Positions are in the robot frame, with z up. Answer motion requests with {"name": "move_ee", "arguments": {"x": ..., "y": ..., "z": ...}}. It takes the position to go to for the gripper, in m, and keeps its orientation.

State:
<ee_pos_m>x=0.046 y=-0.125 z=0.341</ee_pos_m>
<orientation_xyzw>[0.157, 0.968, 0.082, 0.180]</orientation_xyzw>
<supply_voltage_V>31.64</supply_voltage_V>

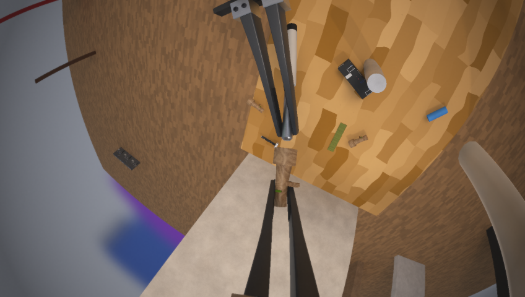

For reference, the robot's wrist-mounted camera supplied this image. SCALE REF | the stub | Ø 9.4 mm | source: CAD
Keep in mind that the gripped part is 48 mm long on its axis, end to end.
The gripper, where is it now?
x=0.046 y=-0.125 z=0.341
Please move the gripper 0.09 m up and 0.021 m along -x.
{"name": "move_ee", "arguments": {"x": 0.025, "y": -0.125, "z": 0.431}}
